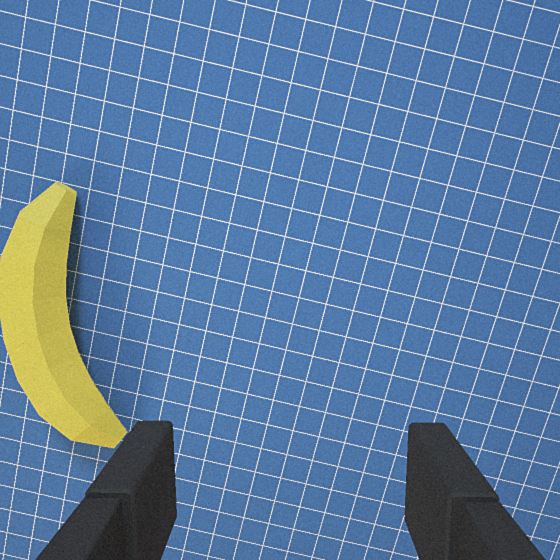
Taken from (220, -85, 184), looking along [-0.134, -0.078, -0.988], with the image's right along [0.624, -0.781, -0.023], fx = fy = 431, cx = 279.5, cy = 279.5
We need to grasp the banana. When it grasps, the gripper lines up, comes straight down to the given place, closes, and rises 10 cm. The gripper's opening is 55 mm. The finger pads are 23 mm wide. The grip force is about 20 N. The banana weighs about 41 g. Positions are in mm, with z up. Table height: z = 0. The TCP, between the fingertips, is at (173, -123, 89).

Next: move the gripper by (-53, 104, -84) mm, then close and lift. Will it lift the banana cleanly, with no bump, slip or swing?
Yes

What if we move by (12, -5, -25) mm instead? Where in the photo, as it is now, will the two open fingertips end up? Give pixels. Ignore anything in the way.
(235, 402) and (423, 403)

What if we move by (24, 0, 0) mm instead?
(236, 396) and (475, 398)

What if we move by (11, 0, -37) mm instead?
(226, 377) and (398, 378)
